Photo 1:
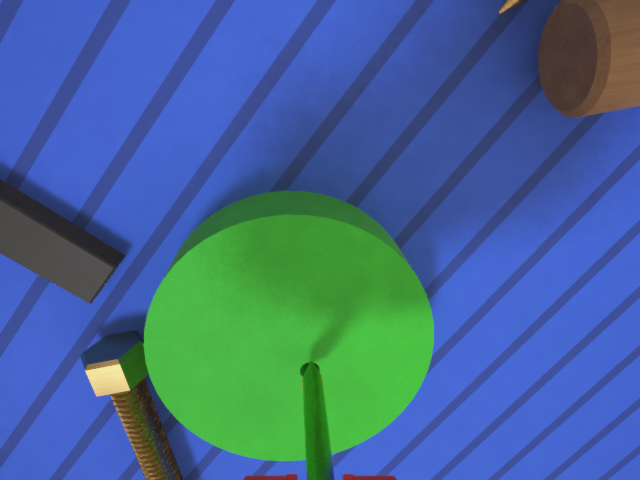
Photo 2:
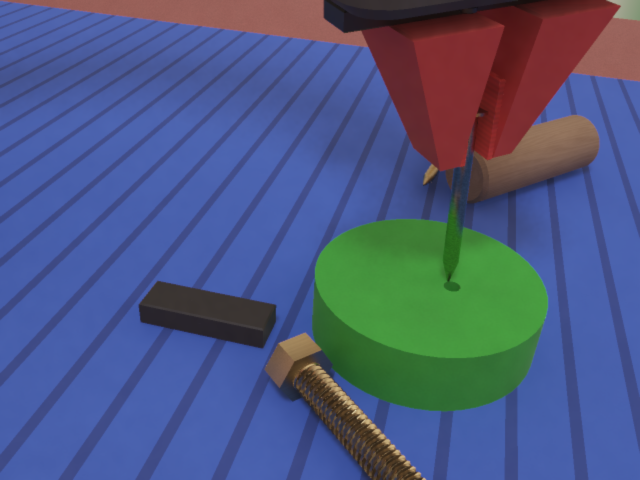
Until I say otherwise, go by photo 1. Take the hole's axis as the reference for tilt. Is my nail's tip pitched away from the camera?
Yes.
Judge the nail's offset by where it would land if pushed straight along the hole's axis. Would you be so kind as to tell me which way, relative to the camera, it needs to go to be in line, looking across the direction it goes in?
Away from the camera
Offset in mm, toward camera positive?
3.2 mm
